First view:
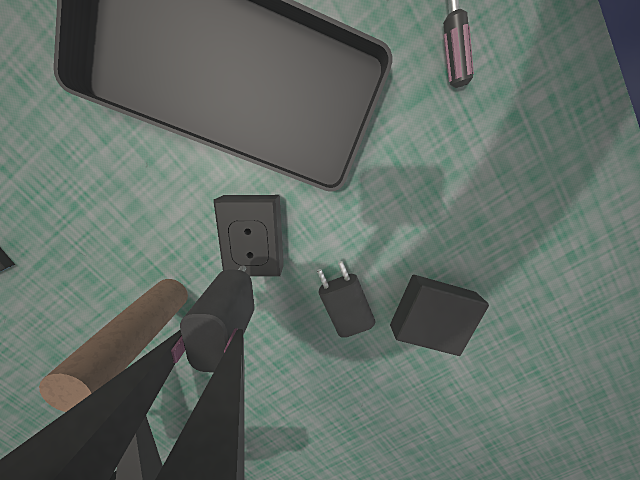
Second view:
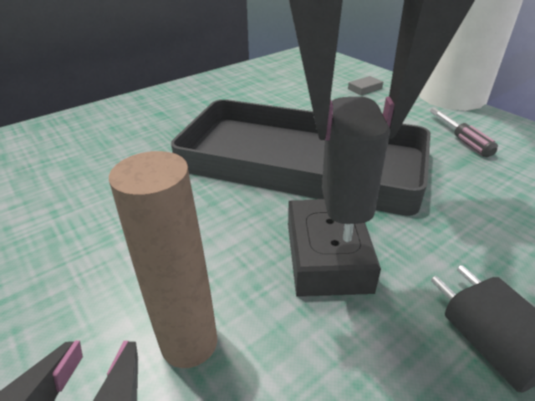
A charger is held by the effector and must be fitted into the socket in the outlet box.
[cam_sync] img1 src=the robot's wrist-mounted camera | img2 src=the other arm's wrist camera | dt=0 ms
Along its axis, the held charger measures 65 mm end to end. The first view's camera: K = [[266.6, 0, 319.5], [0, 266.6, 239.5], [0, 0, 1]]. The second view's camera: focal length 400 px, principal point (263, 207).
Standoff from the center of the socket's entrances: 21.9 mm
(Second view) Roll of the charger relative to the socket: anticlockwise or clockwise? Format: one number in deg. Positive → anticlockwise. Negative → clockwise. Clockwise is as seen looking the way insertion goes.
-1
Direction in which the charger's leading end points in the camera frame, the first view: [0.03, -0.36, 0.93]
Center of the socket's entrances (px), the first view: (248, 243)
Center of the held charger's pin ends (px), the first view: (244, 279)
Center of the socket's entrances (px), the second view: (332, 231)
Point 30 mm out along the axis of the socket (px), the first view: (237, 258)
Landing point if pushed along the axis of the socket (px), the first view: (252, 267)
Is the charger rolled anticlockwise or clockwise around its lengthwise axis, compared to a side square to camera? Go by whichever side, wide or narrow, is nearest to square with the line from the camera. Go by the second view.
Anticlockwise
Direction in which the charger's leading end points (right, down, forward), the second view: [0.05, 0.75, 0.67]
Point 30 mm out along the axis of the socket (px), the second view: (337, 191)
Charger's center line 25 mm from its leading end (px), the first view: (232, 299)
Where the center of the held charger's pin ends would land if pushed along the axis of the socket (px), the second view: (339, 255)
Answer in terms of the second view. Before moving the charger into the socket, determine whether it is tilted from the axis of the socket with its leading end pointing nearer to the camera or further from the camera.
Further
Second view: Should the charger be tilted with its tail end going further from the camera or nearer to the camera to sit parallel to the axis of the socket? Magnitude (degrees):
3° further
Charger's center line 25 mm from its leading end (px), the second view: (348, 189)
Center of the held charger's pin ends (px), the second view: (343, 226)
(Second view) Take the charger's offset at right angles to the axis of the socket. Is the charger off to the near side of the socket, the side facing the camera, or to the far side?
near
